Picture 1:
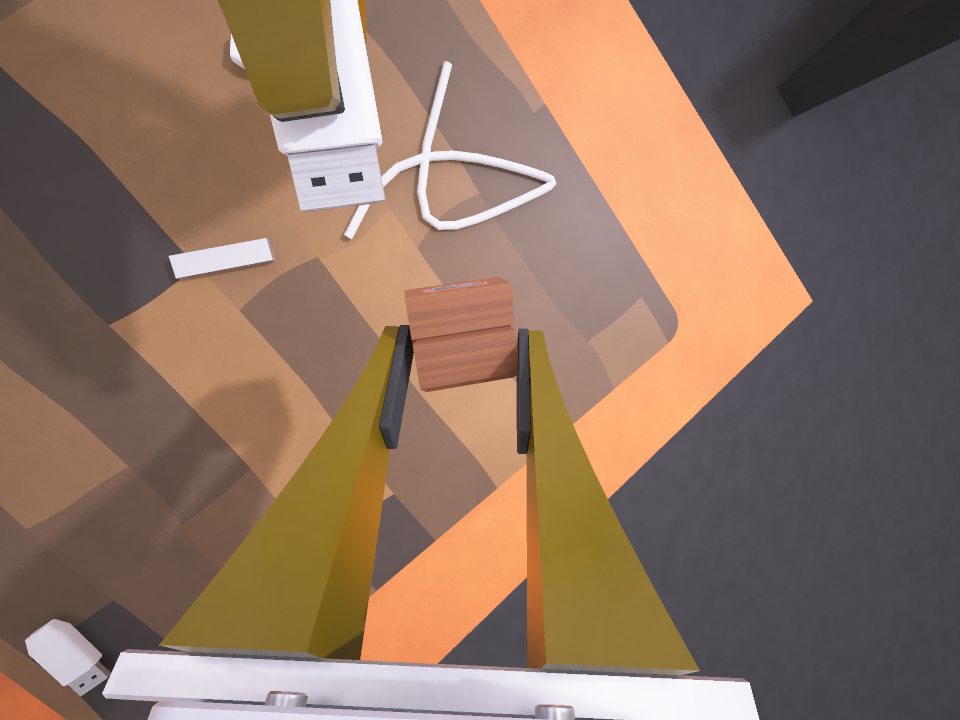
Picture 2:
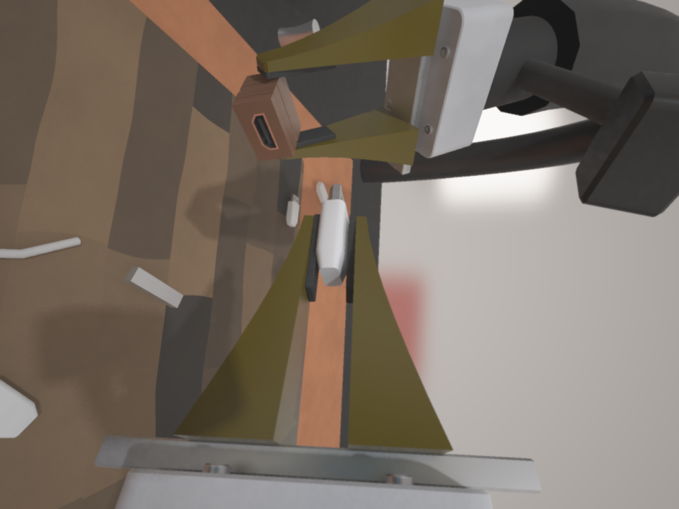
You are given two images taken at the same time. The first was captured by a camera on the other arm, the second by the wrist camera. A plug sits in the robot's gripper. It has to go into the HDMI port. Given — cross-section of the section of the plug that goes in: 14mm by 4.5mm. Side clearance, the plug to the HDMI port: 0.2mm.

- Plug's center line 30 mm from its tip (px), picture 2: (332, 260)
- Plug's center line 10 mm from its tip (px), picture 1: (332, 143)
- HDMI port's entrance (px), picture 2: (264, 132)

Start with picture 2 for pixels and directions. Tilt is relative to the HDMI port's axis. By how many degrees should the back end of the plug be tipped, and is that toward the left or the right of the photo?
2°, toward the left.

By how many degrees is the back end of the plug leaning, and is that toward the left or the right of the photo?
2°, toward the right.

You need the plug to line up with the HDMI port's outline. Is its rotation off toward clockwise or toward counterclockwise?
It's off toward clockwise.

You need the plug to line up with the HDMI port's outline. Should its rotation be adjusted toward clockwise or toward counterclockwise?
It should be adjusted toward counterclockwise.
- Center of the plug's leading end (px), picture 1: (345, 206)

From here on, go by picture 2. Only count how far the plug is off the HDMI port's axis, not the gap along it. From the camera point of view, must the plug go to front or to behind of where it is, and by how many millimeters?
To front, 4.3 mm

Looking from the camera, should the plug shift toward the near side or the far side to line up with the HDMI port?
Near side
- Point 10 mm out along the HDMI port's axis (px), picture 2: (258, 148)
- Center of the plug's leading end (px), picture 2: (337, 197)

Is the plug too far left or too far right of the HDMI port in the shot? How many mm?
Right, 33.4 mm

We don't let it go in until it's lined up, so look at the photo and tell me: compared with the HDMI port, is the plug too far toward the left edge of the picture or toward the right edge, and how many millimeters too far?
Toward the right edge, 33.4 mm
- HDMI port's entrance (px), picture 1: (454, 286)
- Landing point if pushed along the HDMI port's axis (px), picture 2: (341, 165)
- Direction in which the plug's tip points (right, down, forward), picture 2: [0.05, -0.82, 0.58]
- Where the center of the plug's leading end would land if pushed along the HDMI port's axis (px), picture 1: (367, 316)
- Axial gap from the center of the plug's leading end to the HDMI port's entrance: 19.5 mm
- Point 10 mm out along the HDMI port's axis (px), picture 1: (449, 245)
